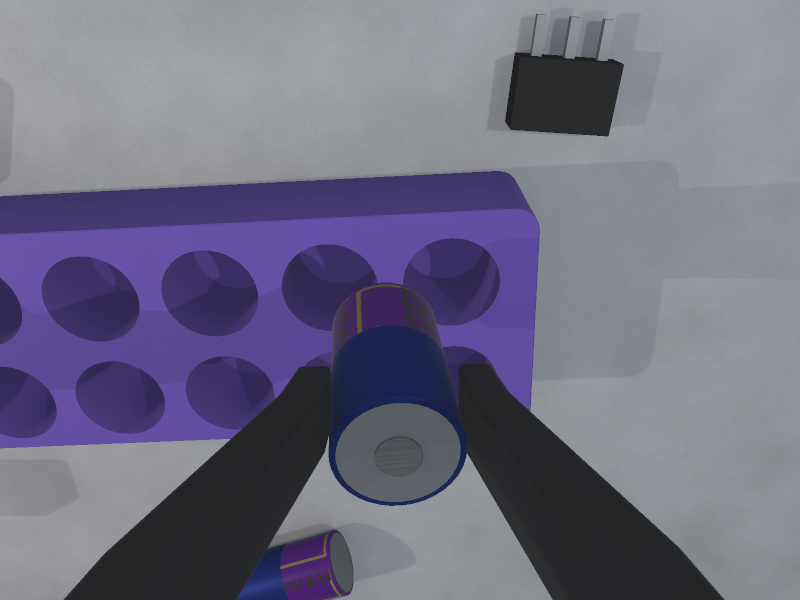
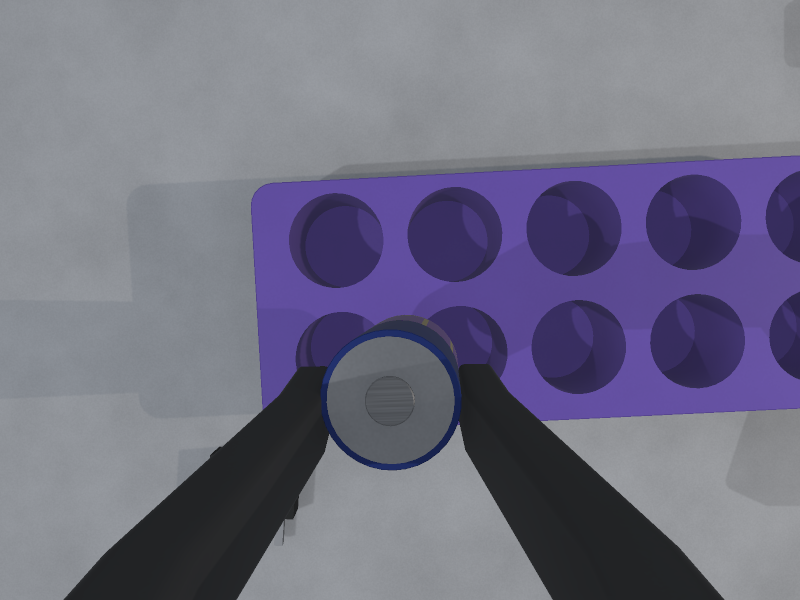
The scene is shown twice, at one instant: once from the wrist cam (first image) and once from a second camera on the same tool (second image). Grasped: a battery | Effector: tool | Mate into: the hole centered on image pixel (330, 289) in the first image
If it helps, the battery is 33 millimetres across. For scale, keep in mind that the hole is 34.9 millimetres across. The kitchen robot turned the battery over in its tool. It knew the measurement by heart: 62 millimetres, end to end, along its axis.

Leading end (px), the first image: (384, 328)
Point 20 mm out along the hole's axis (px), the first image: (324, 315)
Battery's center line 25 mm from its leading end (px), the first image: (389, 371)
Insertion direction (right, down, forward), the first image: [0.00, -0.46, 0.89]
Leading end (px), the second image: (406, 365)
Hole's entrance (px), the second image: (460, 353)
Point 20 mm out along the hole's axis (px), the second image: (465, 359)
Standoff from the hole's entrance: 30.2 mm
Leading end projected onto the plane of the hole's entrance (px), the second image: (406, 354)
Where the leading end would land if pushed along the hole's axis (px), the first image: (385, 287)
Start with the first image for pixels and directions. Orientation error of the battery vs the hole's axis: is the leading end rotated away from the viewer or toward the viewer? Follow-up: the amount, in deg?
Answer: 1° away
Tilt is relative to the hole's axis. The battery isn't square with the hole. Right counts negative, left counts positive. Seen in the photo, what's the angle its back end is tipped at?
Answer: -4°
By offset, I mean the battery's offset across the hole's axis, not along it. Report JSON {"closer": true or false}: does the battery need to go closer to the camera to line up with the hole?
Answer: {"closer": false}
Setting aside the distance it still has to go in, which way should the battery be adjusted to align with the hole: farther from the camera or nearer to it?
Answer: Farther
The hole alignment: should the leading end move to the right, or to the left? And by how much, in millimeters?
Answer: 19.8 mm left
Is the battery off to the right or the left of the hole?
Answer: It's off to the right.
